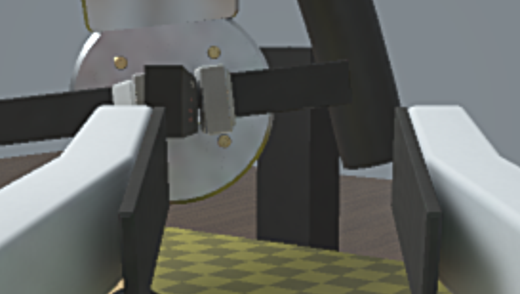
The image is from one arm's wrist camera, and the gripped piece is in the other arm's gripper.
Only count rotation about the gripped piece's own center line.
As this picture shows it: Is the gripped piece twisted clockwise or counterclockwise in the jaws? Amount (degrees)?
7.1 degrees clockwise
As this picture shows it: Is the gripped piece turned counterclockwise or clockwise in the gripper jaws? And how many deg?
7.1 degrees clockwise
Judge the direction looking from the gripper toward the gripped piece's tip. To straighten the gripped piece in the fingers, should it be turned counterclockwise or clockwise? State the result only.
clockwise
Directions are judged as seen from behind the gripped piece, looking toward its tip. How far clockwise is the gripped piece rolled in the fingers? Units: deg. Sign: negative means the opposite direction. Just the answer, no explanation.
-7.1
